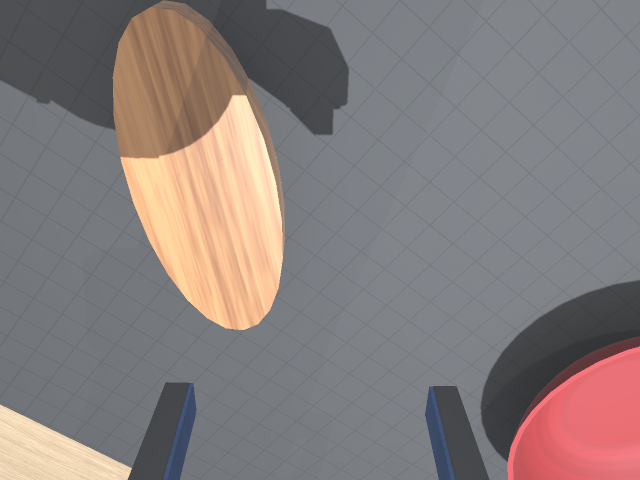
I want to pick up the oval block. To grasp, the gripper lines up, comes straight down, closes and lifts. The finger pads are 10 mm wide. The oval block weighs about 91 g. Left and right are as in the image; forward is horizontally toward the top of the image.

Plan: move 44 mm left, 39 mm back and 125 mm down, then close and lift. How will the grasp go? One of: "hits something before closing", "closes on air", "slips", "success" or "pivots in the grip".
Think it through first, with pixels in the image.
Open fingertips: (162, 269) and (289, 271)
Their height above the table: 10 mm
Way in: clear.
The fingers overlap it by 10 mm from their tips.
Width at the pads: 53 mm
Once gripped, the pads press on it about 15° from head-on.
Weight: about 91 g
Center of mass: (207, 183), 47 mm horizontally from the middle of where it's gripped
The pads can hold that.
Answer: success

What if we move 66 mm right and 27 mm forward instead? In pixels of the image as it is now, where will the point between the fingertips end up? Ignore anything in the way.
(580, 318)

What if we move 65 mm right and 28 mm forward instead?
(579, 313)

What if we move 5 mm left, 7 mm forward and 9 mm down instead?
(294, 353)
